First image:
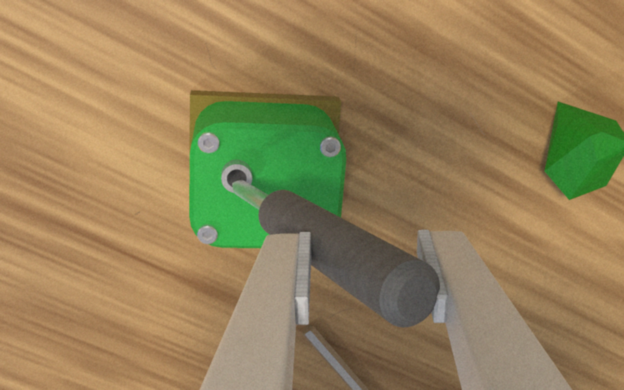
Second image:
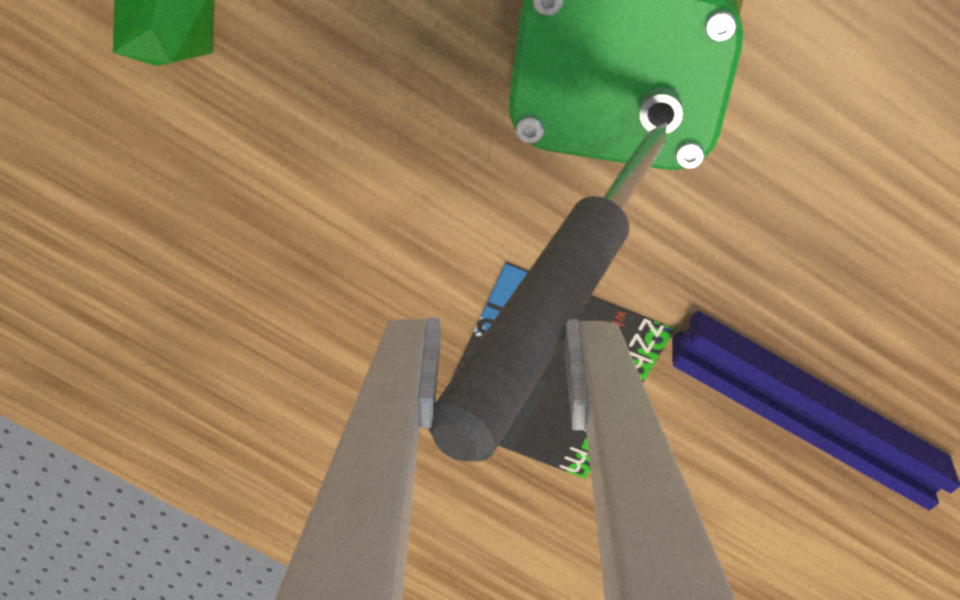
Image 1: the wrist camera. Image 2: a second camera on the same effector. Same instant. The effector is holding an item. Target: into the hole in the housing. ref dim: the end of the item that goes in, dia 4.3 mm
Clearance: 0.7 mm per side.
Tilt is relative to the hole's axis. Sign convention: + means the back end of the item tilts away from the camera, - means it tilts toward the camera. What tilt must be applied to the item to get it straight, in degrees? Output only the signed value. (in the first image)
+9

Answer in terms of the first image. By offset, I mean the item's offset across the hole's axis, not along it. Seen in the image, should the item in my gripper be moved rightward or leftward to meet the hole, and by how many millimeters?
Rightward, 1 mm

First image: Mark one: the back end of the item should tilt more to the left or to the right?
left

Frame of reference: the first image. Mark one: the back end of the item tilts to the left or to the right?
right

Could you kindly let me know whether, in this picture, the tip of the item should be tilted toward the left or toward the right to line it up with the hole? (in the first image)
The tip should be tilted toward the right.
